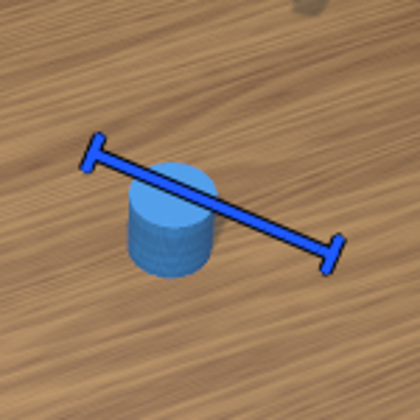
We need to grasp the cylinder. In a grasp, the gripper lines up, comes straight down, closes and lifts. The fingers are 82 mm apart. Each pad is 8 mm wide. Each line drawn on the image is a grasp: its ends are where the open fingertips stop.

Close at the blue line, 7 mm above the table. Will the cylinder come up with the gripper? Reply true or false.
false
